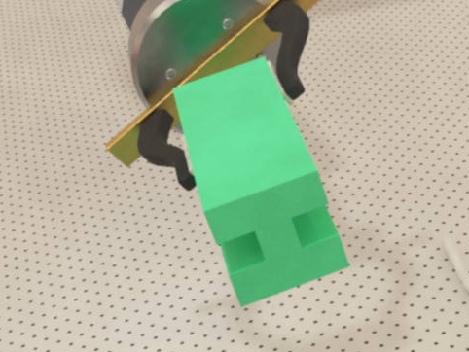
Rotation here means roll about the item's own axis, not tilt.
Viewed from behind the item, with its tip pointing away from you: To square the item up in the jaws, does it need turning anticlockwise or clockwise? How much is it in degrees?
24° clockwise

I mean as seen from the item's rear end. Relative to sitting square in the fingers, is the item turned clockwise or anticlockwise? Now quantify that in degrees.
24° anticlockwise

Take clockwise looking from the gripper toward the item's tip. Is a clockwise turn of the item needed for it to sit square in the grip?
yes
